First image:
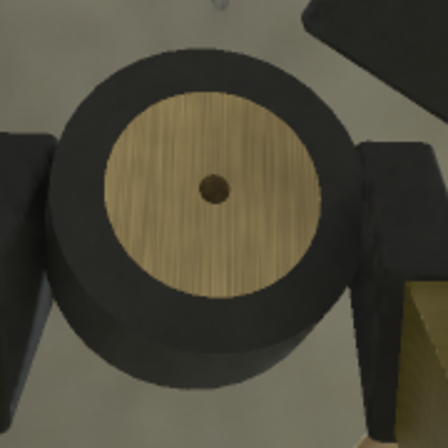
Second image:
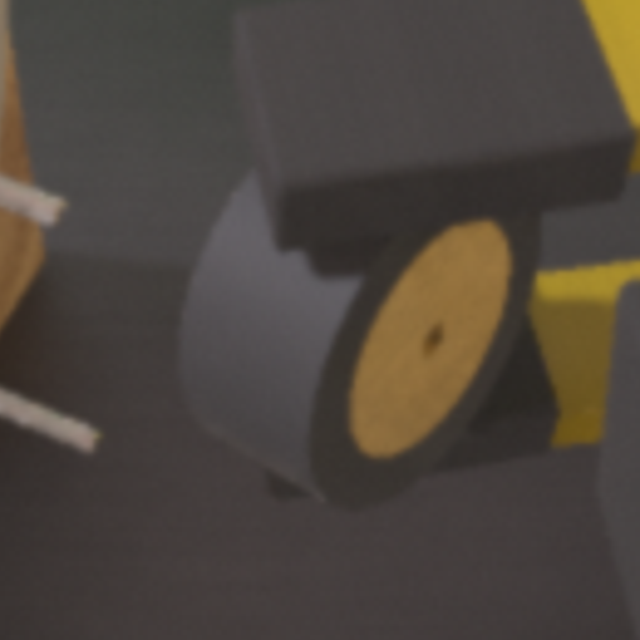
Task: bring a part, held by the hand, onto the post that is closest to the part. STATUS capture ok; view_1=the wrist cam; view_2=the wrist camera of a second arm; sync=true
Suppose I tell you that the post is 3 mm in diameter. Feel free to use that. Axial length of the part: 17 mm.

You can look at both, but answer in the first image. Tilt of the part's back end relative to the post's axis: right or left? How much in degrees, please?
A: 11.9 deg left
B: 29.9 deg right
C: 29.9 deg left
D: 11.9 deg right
D
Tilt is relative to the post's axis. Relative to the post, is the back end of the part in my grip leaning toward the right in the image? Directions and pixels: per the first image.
Yes
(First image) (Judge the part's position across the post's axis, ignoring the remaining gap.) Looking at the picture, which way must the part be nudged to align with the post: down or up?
Up
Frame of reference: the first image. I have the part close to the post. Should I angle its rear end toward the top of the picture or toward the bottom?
Bottom
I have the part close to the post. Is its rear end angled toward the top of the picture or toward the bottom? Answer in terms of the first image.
Top
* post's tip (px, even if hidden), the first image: [199, 229]
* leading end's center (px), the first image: [191, 240]
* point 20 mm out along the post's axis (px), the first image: [192, 212]
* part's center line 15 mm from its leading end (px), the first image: [212, 194]
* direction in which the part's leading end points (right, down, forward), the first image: [-0.22, 0.53, 0.82]
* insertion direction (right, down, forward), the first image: [-0.02, 0.31, 0.95]
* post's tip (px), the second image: [62, 215]
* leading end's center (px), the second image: [301, 269]
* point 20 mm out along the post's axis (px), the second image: [236, 284]
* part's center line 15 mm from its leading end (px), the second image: [419, 332]
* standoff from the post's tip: 25.2 mm
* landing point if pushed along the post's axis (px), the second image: [80, 184]
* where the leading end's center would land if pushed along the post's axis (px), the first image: [200, 257]
